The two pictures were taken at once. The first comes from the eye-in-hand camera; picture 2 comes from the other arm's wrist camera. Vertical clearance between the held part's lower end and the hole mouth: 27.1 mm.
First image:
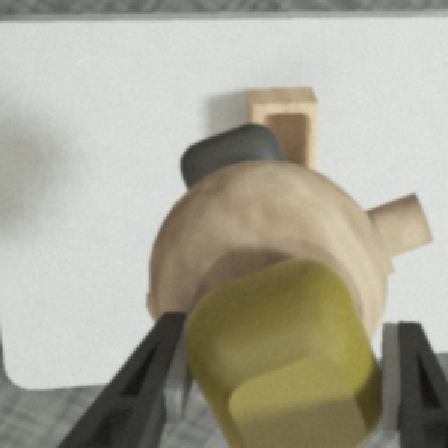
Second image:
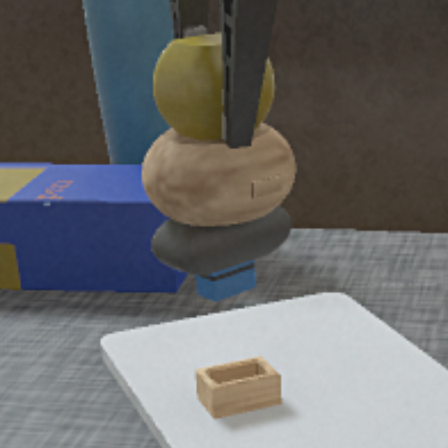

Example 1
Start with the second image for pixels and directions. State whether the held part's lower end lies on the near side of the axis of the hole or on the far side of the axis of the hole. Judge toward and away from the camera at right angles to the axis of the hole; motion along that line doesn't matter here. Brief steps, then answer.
The second image: tip at (226, 291), hole at (237, 371)
The first image: tip at (251, 189), hole at (284, 149)
Let g be the gap along the axis, d the offset away from the second image's camera, and s the offset to the right in the second image
s ≈ -1.5 mm
In the second image it looks 20.0 mm out along the axis: 0.9 g + 0.43 d = 20.0
In the first image it looks -7.5 mm across the axis (right is positive): 0.81 d - 0.58 s = -7.5
Solving: g = 27.2 mm, d = -10.3 mm
So: near side
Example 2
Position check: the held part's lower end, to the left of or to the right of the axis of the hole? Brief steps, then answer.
Tip at (226, 291), hole at (237, 371)
Gap along the axis ≈ 27.1 mm
Pushed straight in, it lands at (232, 388)
Its miss has a component of 5.7 px left
Scale that way ≈ 3.76 px/mm
Offset = 5.7 / 3.76 = 1.5 mm
So: left
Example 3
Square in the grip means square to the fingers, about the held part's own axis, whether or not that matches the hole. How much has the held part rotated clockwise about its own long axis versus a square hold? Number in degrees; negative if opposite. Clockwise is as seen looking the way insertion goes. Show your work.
Across its tip, its midline runs from (206, 298) to (246, 284)
Square in the fingers, that would run from (202, 295) to (251, 286)
So it's rolled about 20° counterclockwise
So: -20
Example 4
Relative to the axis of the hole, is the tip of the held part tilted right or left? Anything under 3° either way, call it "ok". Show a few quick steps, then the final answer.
Tip at (226, 291)
50 mm back along its center line: (213, 83)
If it were straight, that would be at (213, 83)
The difference has a component of 0.0 px right
At about 4.43 px/mm, that's 0.0 / 4.43 = 0.0 mm
Its back end leans asin(0.0 / 50) = 0° that way
So: ok
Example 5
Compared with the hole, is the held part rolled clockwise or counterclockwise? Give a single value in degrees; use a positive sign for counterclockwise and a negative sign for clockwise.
20
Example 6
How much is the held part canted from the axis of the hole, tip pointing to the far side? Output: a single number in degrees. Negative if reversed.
0
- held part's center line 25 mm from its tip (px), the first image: (267, 264)
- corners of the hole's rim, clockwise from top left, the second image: (205, 370), (257, 359), (269, 371), (216, 383)
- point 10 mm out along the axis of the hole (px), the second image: (235, 337)
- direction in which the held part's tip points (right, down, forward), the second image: [0.03, 0.87, 0.49]
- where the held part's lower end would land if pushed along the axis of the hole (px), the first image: (238, 128)
